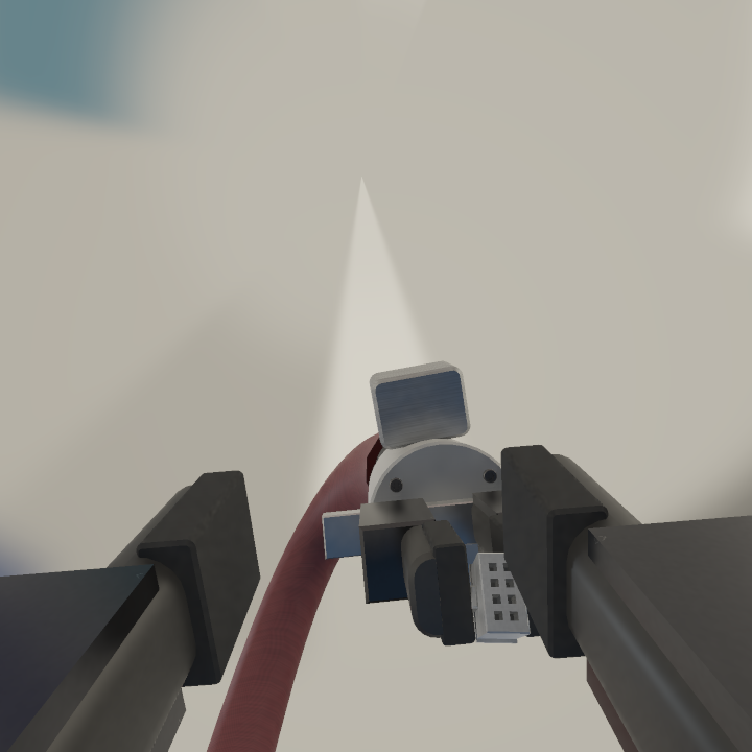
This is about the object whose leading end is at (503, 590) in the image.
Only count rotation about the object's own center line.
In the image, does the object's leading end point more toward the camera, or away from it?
toward
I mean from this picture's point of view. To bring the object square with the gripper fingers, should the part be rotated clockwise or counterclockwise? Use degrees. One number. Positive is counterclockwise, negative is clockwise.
6
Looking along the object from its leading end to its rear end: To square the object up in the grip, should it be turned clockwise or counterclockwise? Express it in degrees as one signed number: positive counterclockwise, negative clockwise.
6
